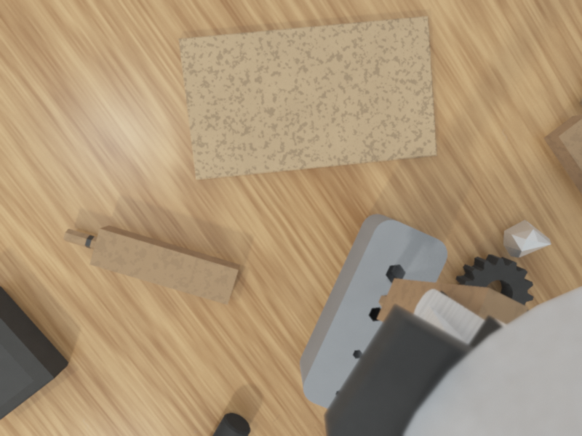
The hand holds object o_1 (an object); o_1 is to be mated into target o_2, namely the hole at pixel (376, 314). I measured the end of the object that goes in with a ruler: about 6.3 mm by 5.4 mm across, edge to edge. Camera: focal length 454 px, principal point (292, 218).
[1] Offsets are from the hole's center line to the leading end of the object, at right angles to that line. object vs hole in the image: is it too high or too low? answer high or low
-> high
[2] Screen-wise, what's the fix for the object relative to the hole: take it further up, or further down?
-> Take it further down on the screen.
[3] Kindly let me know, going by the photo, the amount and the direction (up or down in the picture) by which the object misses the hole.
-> Up, 8 mm
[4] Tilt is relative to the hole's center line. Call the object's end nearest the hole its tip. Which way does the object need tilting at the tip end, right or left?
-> Right
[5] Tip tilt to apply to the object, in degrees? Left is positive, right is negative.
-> -6°
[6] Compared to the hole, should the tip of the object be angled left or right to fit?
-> Right.
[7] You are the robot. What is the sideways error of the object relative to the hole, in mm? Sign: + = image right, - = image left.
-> +2 mm
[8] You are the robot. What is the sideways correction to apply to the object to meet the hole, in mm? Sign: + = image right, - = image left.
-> -2 mm
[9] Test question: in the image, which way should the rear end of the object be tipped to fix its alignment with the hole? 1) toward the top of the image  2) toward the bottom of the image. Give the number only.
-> 2
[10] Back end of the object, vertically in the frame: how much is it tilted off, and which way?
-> 12°, up
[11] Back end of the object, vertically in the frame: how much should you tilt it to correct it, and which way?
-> 12°, down
